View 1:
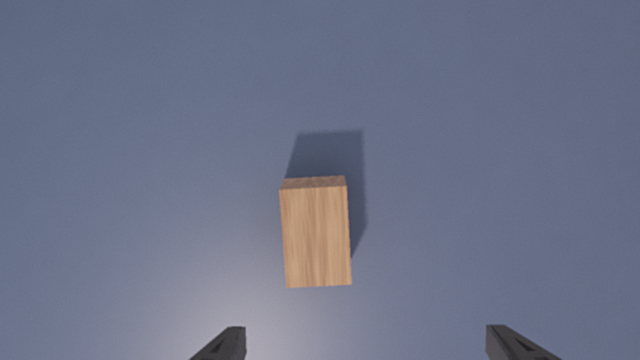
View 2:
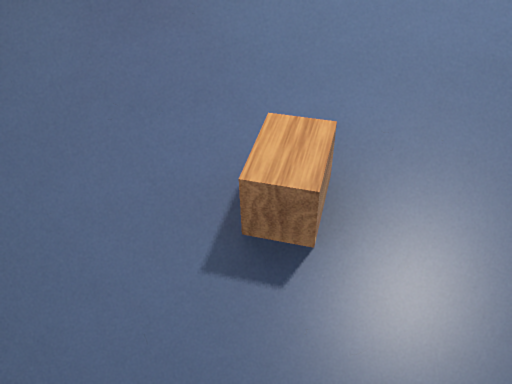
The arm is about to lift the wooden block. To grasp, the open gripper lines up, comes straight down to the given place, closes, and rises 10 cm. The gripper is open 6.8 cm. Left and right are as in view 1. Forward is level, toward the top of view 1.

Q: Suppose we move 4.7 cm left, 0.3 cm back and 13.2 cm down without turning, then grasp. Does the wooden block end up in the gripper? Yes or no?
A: No
